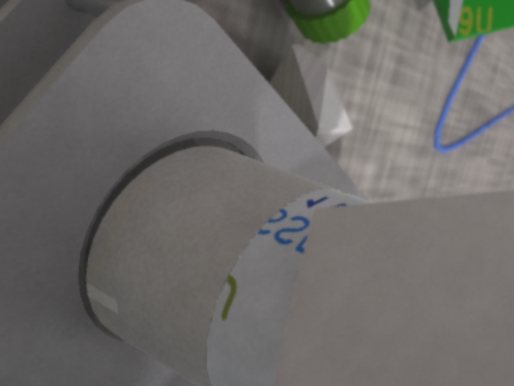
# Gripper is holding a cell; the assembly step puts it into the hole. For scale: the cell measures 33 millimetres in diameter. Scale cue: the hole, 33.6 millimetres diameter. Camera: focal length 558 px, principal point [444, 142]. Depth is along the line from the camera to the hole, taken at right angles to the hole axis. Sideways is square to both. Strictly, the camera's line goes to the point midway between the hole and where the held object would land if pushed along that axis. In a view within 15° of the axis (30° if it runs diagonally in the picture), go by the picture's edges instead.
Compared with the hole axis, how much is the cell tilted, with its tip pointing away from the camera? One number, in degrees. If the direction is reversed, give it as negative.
+1
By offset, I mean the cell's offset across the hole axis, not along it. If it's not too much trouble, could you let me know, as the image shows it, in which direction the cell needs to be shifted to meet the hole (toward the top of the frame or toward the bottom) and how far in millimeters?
Toward the top of the frame, 1.1 mm
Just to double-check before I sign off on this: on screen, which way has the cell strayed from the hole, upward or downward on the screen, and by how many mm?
Downward, 1.1 mm
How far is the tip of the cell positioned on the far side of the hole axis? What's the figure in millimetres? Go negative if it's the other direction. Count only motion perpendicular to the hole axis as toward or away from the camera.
-0.6
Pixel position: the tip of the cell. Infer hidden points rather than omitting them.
[186, 241]
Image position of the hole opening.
[191, 236]
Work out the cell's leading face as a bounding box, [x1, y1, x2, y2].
[84, 146, 261, 338]
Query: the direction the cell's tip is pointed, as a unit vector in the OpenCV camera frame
[-0.87, -0.25, 0.42]
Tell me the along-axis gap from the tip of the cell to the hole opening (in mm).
0.3
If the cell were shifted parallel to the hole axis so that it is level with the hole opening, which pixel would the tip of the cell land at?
[185, 241]
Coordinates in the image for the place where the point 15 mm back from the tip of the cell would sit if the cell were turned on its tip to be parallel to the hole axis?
[253, 274]
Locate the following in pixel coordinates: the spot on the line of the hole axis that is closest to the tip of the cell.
[192, 237]
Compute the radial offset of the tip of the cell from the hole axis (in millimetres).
1.2
